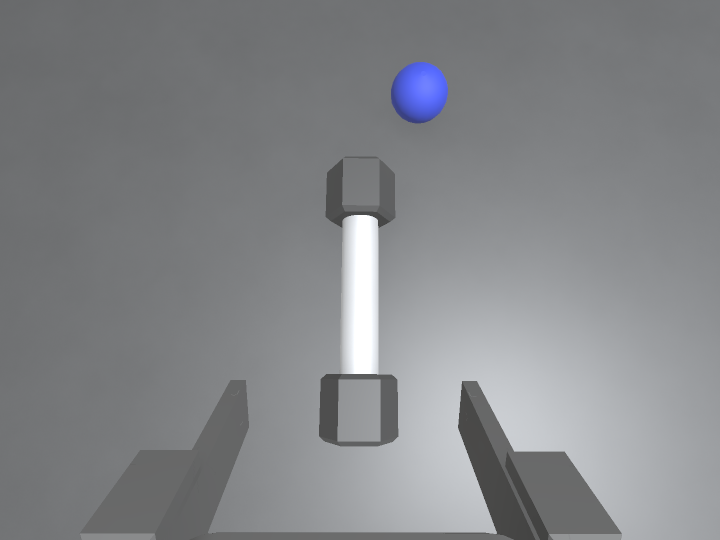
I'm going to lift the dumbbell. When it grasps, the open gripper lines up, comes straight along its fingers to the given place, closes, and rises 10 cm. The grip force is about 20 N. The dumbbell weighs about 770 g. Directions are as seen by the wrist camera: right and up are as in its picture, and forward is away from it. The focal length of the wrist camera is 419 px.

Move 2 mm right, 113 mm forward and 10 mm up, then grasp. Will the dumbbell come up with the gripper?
Yes

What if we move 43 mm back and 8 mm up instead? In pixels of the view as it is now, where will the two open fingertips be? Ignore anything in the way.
(206, 423) and (495, 424)

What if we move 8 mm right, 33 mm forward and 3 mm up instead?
(284, 373) and (460, 375)
